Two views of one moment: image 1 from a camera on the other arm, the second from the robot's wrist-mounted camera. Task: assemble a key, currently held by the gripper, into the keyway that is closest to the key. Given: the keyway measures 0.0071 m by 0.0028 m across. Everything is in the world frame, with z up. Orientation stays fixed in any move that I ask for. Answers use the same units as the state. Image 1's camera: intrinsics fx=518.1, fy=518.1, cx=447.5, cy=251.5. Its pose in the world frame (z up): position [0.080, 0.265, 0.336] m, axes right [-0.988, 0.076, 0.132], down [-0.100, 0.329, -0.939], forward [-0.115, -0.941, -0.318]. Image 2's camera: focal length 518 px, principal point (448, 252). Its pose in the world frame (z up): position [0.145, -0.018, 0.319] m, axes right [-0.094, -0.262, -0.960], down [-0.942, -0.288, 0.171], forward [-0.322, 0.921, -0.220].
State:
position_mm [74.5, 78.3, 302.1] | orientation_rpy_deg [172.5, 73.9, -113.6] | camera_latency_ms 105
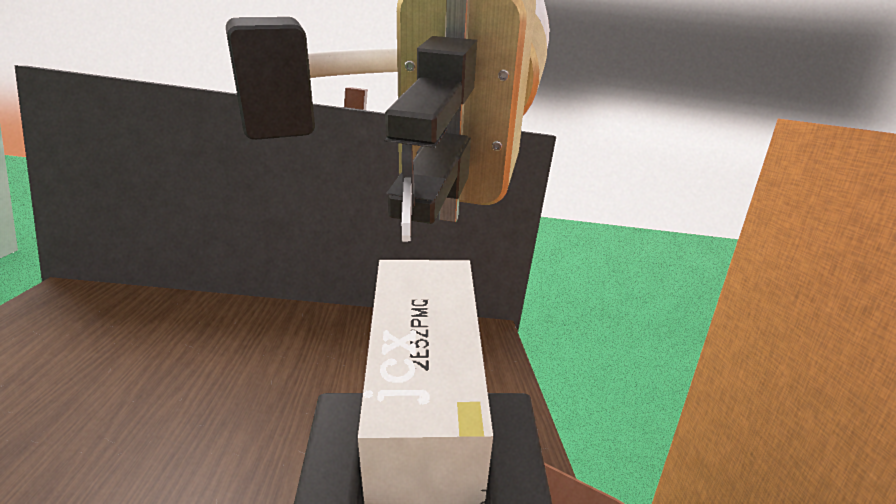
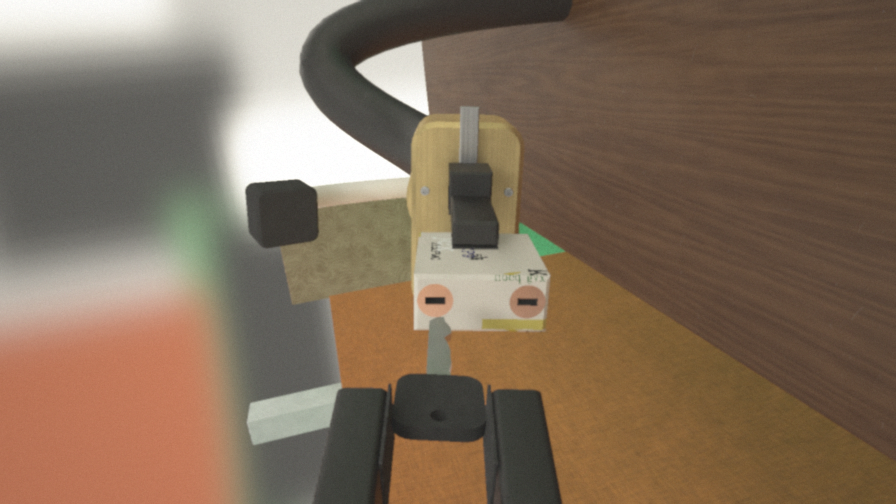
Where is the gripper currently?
[74.5, 78.3, 302.1]
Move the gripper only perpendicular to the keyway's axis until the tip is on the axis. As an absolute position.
[70.9, 78.9, 304.3]
